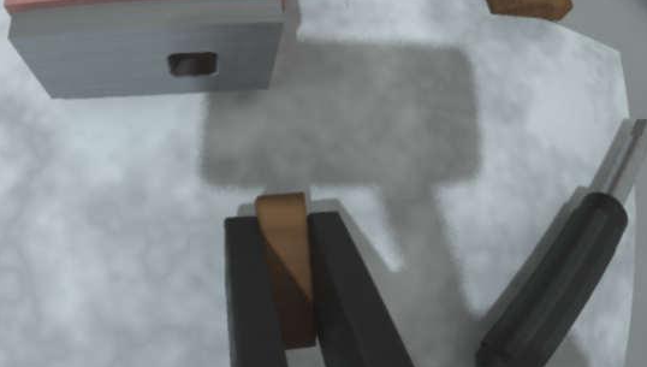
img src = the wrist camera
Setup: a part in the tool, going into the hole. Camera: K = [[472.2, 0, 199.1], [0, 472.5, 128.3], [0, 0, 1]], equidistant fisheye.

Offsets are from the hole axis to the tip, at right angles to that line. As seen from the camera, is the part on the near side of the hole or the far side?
far
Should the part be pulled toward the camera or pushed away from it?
pulled
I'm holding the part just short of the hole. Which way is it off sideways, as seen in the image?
Right.
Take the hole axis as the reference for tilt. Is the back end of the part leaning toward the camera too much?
No
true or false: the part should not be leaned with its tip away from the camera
false
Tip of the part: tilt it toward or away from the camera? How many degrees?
Away, 4°
